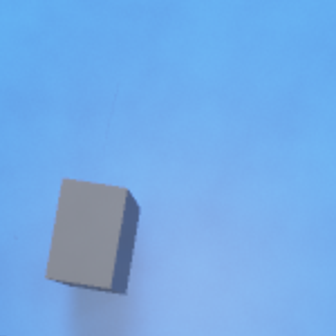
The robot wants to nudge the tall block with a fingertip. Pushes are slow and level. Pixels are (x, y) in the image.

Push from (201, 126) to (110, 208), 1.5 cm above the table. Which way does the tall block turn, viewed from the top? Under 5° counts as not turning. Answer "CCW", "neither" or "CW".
CCW
